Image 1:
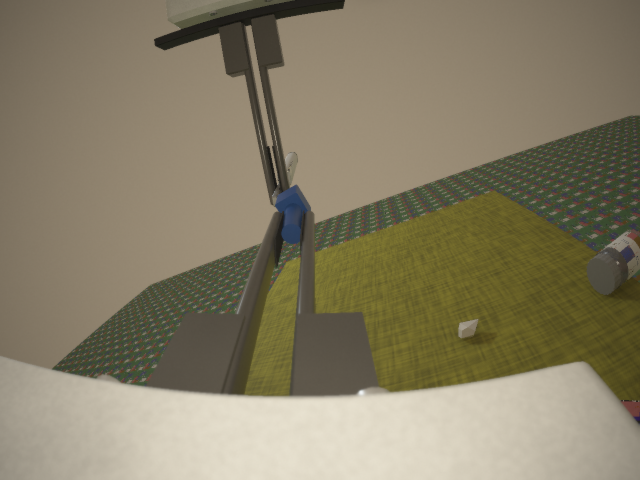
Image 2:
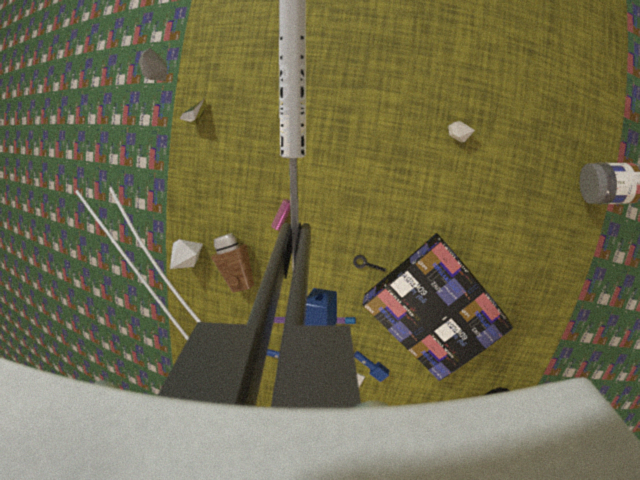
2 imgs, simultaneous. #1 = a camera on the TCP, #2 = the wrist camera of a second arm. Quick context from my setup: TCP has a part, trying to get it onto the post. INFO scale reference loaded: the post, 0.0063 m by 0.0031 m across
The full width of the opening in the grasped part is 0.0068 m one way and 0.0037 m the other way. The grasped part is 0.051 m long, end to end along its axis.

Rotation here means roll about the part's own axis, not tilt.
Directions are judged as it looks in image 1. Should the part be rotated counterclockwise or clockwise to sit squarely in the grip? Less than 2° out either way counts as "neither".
clockwise
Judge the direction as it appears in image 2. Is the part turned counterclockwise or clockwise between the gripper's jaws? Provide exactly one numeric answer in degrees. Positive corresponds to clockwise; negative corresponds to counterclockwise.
28
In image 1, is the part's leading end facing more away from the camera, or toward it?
away
